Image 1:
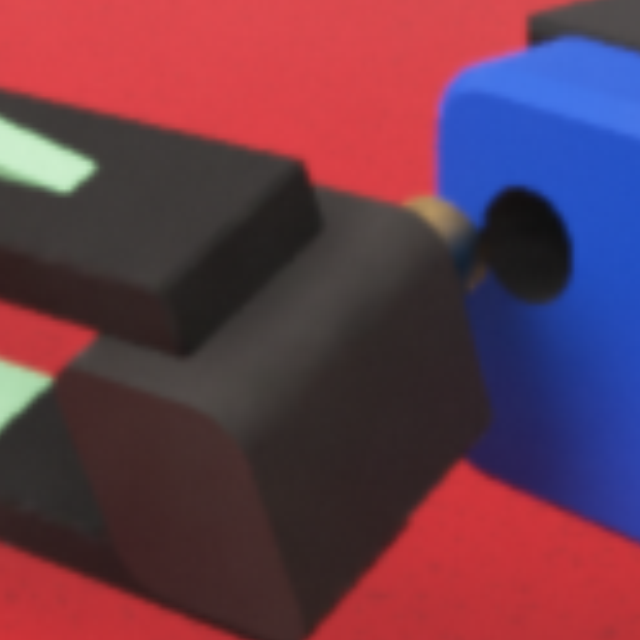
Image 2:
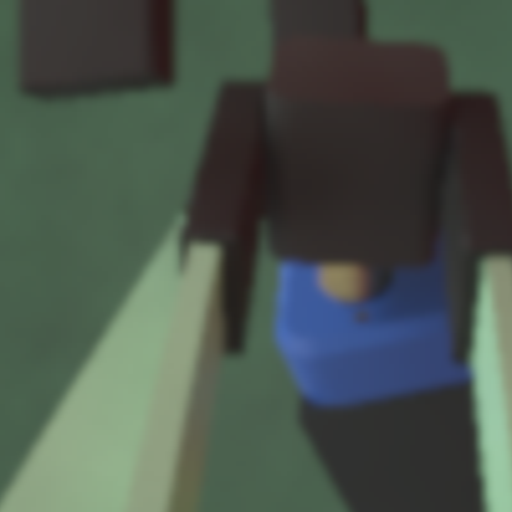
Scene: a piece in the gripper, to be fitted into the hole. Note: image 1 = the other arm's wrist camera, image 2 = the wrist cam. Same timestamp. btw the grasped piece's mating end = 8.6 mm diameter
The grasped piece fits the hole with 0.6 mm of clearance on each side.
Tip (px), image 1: (446, 239)
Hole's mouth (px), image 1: (526, 245)
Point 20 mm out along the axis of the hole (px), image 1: (344, 316)
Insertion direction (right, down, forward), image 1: [0.66, -0.22, 0.72]
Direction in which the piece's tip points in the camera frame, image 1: [0.54, -0.55, 0.64]
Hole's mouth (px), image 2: (362, 280)
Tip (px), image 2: (350, 283)
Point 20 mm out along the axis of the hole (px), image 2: (318, 173)
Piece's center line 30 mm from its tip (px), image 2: (359, 89)
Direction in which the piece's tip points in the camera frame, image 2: [-0.08, 0.89, 0.46]
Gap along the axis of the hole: 4.1 mm
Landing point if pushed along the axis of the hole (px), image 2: (359, 304)
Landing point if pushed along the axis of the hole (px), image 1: (481, 226)
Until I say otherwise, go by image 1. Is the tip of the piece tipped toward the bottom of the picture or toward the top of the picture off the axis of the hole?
Up
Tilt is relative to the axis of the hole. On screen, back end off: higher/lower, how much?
Lower, 20°
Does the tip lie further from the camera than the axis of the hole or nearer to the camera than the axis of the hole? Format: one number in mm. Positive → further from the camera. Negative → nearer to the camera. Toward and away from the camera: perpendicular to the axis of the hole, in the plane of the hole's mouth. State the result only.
4.0
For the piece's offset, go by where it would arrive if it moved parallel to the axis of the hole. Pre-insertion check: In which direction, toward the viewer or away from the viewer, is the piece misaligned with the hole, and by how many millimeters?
Away from the viewer, 4.0 mm
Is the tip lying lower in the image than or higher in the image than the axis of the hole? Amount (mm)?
Higher, 2.7 mm
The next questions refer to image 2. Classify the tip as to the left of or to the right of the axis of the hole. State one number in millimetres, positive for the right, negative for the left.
-1.7
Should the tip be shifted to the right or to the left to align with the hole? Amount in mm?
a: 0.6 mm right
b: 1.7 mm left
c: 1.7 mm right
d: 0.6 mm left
c
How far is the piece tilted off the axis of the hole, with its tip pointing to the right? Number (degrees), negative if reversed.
-20
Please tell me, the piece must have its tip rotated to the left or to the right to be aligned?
To the right.
